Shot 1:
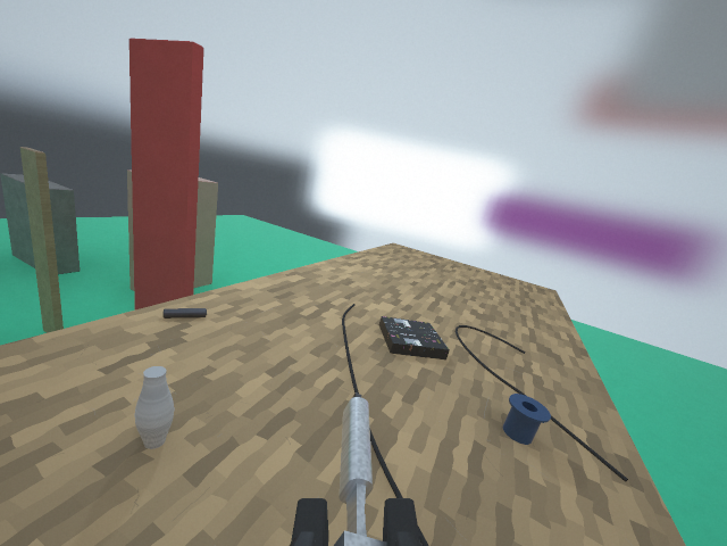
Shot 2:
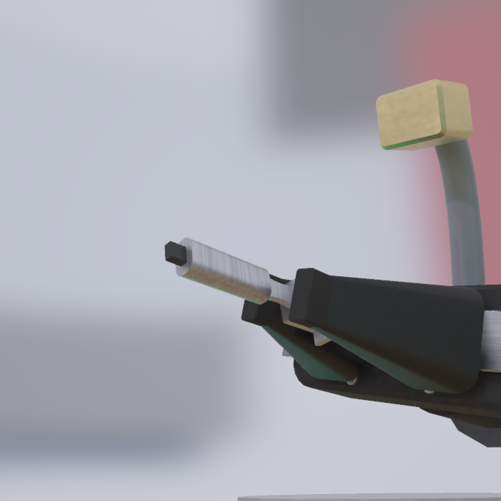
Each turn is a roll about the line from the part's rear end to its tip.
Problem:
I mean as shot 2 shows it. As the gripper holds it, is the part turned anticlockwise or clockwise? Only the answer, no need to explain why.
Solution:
Anticlockwise

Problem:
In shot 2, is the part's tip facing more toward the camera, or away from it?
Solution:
Toward

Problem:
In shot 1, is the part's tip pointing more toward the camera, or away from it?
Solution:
Away
